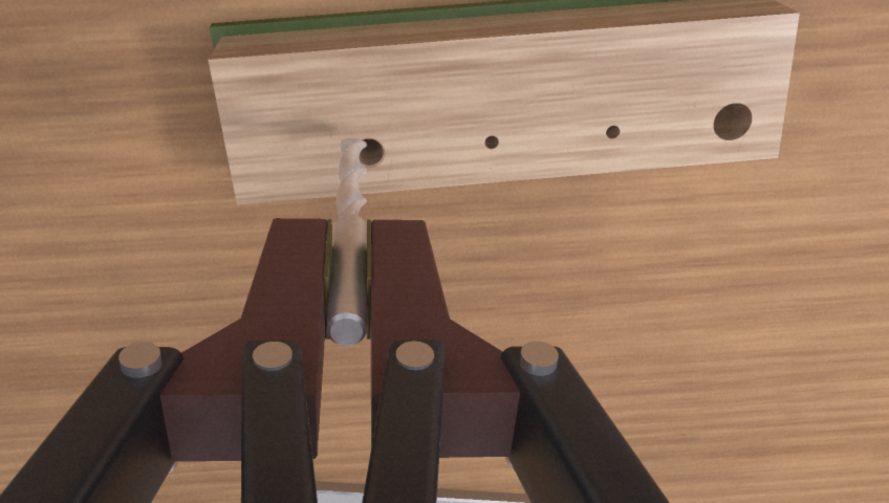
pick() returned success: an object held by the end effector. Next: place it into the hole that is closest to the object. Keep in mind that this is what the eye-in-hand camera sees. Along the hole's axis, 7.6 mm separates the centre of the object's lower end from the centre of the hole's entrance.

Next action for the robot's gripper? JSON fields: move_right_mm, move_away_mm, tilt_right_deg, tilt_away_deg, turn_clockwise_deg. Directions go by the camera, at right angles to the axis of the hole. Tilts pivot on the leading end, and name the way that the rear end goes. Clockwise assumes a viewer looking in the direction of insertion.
{"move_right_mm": 3.2, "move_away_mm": 5.0, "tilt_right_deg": 0, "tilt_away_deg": 0, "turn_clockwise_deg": 0}

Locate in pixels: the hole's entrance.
(368, 152)

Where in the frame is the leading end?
(353, 143)

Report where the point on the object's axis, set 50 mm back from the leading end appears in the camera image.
(349, 265)

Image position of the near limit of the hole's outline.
(369, 139)

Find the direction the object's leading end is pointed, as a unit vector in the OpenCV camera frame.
[-0.08, -0.48, 0.87]

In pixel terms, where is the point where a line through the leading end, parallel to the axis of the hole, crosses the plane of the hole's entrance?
(354, 130)
